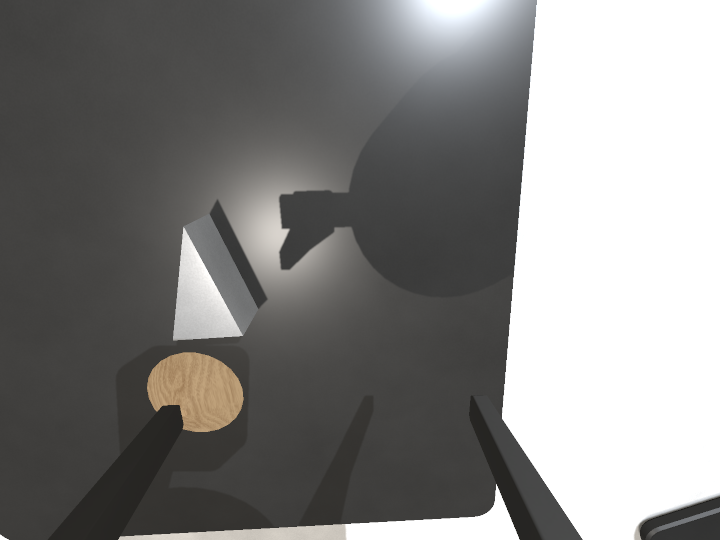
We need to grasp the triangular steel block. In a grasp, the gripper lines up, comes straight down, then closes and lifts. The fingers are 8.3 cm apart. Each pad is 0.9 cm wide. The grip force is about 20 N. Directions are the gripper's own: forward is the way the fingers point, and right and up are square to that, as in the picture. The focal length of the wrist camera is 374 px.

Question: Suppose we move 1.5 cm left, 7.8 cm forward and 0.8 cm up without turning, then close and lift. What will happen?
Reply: A finger hits the triangular steel block on the way in.
